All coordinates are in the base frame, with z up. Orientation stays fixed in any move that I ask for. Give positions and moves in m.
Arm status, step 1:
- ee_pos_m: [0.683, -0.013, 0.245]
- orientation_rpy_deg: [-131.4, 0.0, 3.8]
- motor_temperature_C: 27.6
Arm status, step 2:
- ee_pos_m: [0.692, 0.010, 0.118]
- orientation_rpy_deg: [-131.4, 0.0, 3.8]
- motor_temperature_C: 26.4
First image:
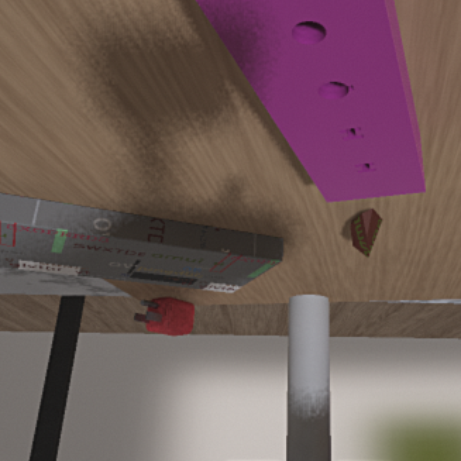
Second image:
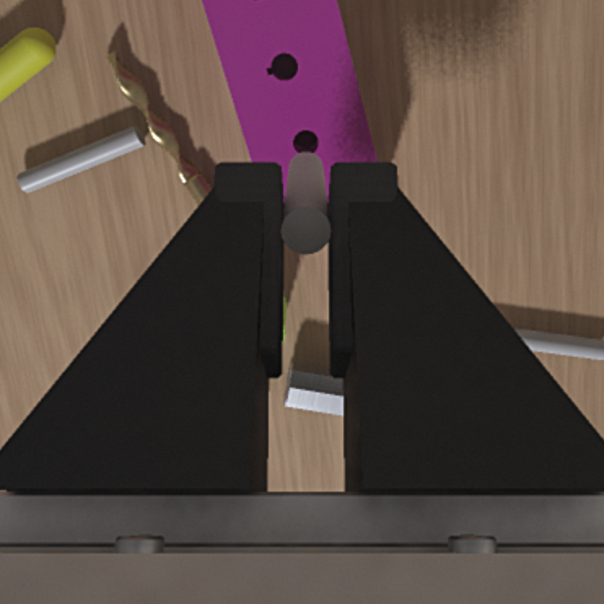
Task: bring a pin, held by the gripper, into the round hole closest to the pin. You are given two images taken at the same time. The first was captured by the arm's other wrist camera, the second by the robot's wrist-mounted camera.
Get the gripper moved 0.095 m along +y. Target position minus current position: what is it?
[0.000, 0.095, 0.000]

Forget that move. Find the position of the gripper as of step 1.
[0.683, -0.013, 0.245]

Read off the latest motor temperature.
26.4 C
